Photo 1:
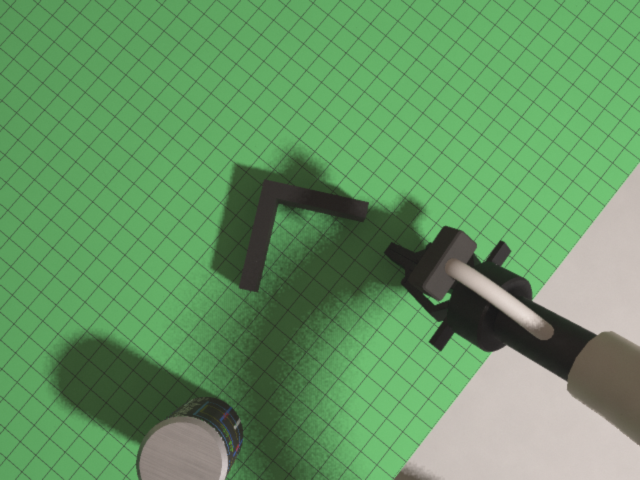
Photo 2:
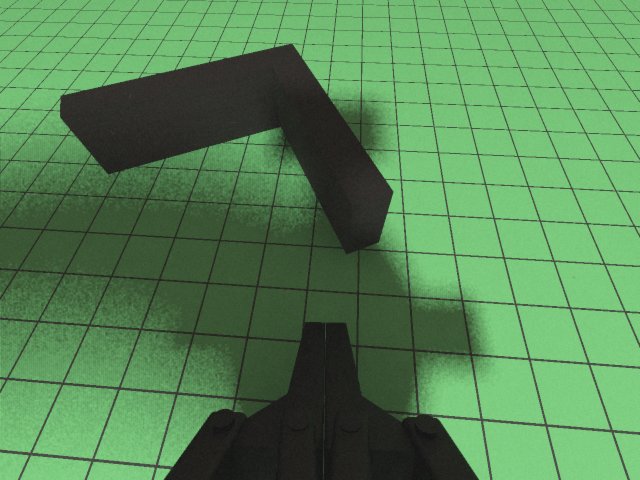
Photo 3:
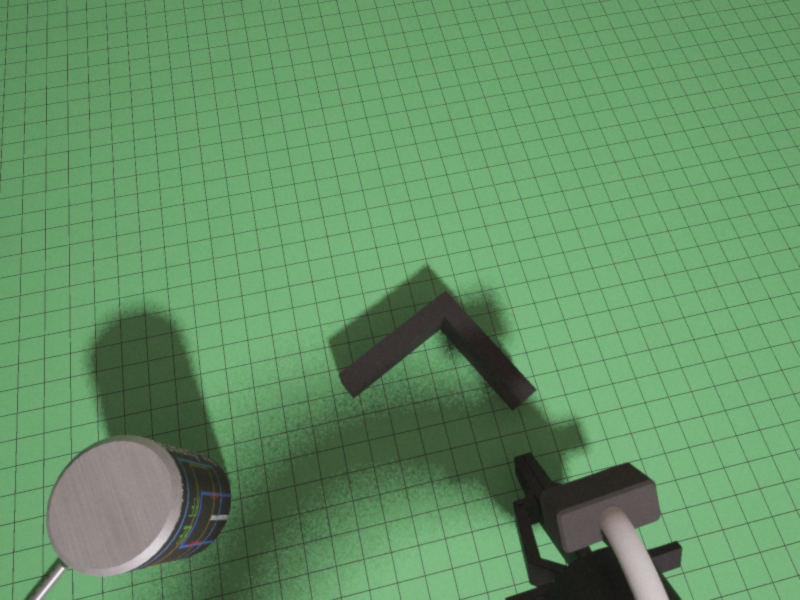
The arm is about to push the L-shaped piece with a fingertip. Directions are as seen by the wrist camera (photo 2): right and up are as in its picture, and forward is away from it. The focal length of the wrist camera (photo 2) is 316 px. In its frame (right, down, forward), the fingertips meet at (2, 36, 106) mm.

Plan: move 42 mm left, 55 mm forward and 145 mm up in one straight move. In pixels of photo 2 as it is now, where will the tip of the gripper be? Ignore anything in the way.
(241, 26)

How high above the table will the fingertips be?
37 mm

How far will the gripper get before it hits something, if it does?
About 118 mm

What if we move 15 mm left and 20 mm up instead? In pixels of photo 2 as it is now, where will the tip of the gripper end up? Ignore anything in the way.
(282, 287)

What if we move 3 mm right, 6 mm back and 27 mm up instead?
(335, 268)
